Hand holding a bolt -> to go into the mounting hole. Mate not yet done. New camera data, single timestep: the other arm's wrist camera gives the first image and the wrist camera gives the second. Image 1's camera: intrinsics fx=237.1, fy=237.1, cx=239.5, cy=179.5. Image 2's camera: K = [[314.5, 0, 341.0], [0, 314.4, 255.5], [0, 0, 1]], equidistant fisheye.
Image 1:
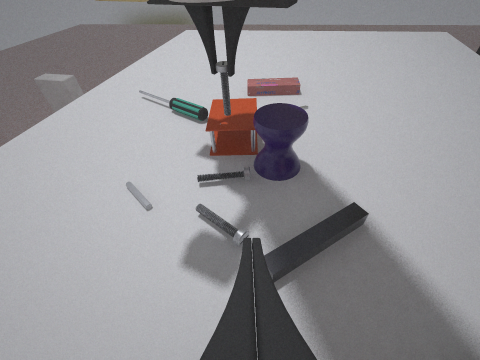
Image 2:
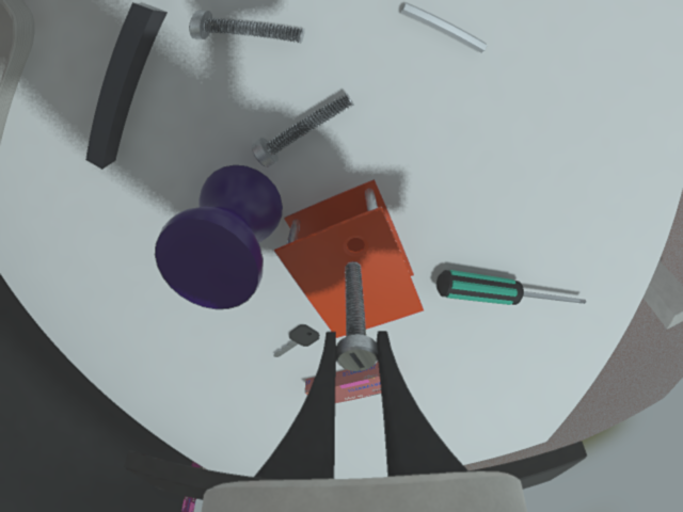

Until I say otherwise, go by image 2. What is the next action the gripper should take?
Move the bolt 2.0 mm right and 8.1 mm closer to the camera. Then push it straight in.
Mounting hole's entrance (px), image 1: (223, 122)
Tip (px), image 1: (227, 114)
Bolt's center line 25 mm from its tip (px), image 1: (225, 92)
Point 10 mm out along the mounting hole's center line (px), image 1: (222, 114)
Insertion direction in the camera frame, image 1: [0.05, 0.72, 0.70]
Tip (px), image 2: (353, 267)
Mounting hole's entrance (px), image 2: (355, 246)
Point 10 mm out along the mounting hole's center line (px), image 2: (356, 258)
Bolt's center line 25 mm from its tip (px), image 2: (354, 304)
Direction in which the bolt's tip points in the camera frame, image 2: [0.00, -0.58, 0.81]
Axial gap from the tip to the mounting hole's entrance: 6.3 mm
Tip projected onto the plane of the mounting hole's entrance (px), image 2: (352, 260)
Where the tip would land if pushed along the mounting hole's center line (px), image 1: (228, 119)
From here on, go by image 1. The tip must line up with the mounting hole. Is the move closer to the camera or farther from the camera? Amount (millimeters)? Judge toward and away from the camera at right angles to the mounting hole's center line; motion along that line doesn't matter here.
6.3 mm closer
